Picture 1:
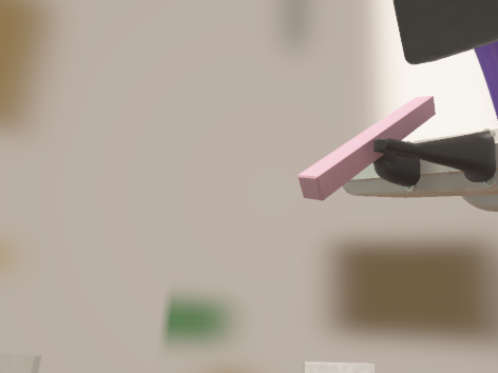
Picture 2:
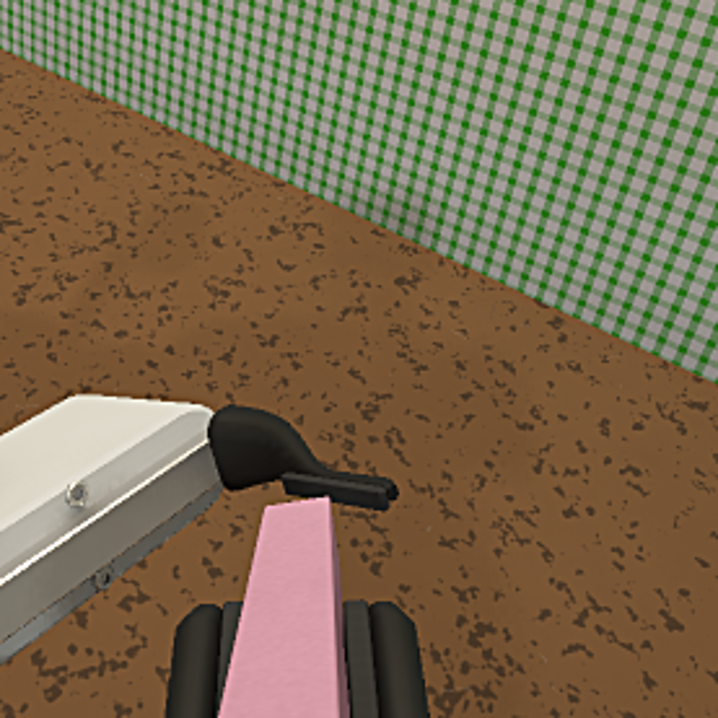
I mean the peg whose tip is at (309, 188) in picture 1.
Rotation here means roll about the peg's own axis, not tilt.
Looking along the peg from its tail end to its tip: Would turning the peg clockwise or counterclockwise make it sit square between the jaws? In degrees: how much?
clockwise, 8.1°
